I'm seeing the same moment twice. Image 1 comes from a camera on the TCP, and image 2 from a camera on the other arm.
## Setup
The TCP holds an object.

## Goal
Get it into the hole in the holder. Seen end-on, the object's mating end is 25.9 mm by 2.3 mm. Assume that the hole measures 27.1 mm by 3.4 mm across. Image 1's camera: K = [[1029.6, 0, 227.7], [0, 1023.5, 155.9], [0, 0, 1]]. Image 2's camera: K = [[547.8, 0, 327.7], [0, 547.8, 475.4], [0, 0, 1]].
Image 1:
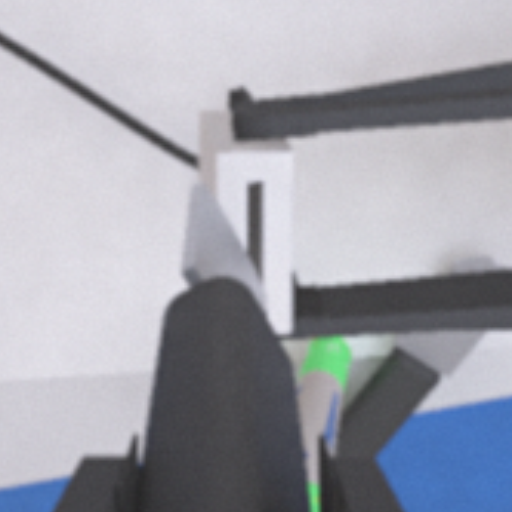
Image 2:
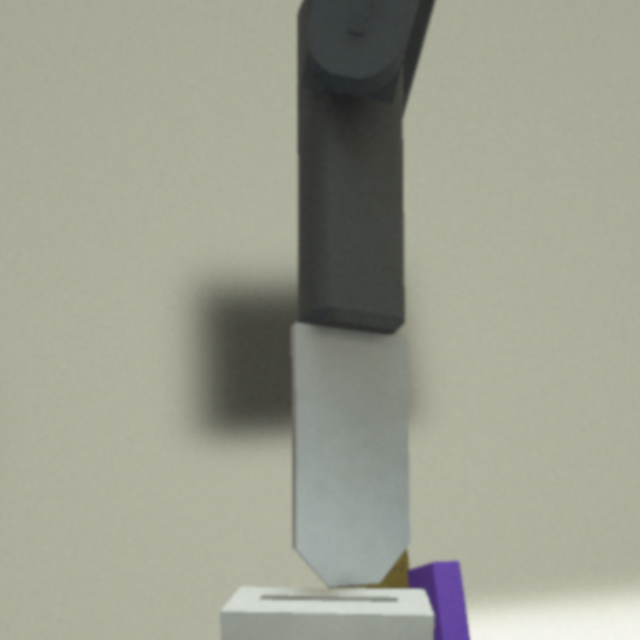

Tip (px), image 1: (229, 226)
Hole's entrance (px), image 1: (255, 246)
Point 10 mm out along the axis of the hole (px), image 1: (262, 263)
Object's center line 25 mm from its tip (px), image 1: (229, 273)
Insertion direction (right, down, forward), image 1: [-0.11, -0.25, 0.96]
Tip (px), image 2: (353, 584)
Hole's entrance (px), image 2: (328, 598)
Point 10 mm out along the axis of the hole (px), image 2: (328, 548)
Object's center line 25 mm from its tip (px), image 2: (352, 462)
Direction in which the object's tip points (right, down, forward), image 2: [0.01, 1.00, -0.04]
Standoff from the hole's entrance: 1.4 mm
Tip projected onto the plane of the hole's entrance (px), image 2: (353, 591)
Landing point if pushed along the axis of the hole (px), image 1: (228, 224)

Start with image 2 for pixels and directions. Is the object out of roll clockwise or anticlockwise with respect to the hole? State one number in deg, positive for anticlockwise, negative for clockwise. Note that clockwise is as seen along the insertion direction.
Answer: 28.2

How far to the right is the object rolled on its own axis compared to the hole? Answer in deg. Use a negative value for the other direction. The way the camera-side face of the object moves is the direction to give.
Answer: 28.2

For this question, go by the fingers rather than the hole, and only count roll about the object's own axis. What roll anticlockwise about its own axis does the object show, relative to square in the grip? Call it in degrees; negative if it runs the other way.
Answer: 28.2

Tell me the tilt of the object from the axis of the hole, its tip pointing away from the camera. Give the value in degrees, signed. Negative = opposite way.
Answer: -6.4

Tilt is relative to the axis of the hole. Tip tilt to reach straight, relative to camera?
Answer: 6.4° away from the camera.

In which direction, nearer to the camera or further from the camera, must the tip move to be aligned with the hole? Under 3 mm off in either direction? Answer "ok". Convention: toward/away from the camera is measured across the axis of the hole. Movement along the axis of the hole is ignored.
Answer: Nearer

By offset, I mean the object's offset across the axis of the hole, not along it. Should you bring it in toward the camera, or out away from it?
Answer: In toward the camera

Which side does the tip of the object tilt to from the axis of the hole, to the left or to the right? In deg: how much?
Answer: 0.2° right

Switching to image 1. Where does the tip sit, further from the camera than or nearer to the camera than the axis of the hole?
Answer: Nearer
